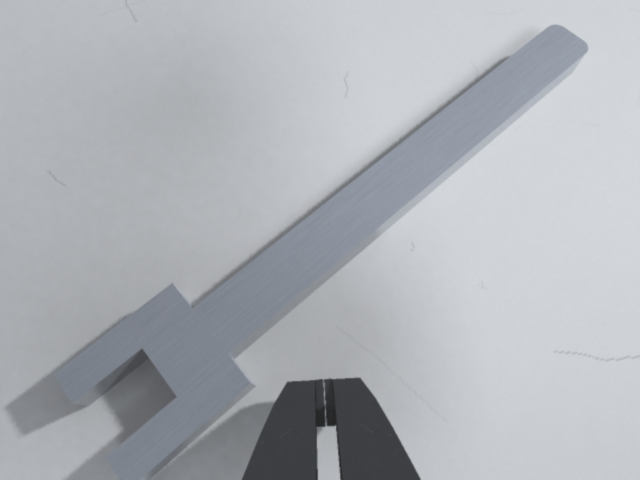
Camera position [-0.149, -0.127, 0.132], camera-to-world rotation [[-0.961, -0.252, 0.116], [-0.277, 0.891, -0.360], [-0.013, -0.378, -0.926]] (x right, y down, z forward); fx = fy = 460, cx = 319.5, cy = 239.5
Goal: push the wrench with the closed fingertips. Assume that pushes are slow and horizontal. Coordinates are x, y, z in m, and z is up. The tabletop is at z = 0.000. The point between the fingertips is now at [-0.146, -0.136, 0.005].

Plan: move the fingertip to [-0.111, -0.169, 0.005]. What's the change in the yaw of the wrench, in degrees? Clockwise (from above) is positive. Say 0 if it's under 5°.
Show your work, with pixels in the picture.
The push goes from [324, 387] to [241, 244].
In the picture, it goes mostly up.
The center of mass is at [349, 223].
The push's line passes left of the center of mass.
Pushing up, left of the center of mass, turns it clockwise.
Answer: 16

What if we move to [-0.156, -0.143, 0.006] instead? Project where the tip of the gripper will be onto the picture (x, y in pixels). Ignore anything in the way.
[369, 372]
